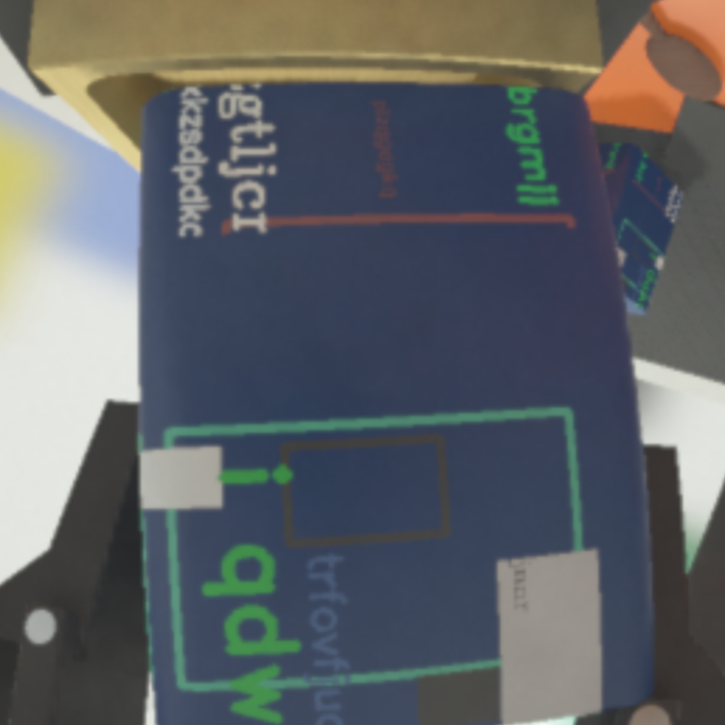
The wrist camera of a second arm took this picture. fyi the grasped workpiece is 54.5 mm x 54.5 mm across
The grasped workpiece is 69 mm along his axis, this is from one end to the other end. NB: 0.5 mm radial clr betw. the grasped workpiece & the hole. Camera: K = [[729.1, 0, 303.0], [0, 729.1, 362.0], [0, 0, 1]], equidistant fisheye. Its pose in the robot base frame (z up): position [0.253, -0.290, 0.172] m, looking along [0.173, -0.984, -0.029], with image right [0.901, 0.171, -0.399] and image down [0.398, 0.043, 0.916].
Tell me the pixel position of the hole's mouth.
(313, 134)
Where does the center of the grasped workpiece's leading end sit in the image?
(354, 181)
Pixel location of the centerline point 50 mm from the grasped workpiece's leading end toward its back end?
(378, 534)
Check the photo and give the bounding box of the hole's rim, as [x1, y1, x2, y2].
[71, 78, 559, 176]
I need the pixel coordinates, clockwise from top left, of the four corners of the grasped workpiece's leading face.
(134, 88), (602, 90), (483, 241), (186, 250)
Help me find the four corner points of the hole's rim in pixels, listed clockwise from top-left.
(71, 78), (559, 80), (460, 176), (162, 176)
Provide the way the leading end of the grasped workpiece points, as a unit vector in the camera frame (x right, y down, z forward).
[-0.05, -0.98, 0.18]
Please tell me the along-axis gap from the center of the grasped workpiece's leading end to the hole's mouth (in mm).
7.2 mm
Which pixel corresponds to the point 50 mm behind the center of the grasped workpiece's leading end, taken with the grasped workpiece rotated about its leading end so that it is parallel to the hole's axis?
(353, 522)
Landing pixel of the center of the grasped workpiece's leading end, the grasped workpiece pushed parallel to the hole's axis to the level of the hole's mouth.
(353, 133)
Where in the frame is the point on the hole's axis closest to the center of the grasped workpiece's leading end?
(313, 181)
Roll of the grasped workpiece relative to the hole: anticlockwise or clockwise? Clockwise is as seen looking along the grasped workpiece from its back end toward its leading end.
Clockwise
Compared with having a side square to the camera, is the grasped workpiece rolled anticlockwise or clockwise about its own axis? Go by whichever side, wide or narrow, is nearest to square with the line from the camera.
Clockwise
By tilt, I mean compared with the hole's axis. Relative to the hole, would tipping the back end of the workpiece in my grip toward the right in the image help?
No
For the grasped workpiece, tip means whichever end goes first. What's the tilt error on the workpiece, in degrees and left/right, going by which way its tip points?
3.5° left
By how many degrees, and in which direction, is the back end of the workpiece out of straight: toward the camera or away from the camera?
13.0°, toward the camera
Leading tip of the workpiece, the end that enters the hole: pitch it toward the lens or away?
Toward the lens
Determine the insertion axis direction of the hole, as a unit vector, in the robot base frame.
[-0.41, 0.00, -0.91]
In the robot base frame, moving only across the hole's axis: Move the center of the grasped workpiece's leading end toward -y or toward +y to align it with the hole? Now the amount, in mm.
-y, 1.4 mm
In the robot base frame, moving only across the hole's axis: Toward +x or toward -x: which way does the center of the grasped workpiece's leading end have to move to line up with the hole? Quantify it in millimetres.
-x, 5.2 mm
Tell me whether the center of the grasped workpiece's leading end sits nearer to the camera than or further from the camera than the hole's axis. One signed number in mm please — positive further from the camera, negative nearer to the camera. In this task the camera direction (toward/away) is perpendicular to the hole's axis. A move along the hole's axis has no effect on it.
-0.1
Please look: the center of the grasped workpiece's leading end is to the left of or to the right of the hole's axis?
Right
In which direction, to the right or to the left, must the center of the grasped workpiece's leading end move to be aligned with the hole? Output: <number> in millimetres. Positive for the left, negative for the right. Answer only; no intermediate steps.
5.9
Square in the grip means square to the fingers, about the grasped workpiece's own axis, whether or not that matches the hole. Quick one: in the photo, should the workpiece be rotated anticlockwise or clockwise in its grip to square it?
It should be rotated anticlockwise in its grip.
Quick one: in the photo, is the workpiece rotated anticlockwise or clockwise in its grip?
It's rotated clockwise in its grip.
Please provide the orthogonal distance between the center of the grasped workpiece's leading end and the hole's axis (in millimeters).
5.9 mm
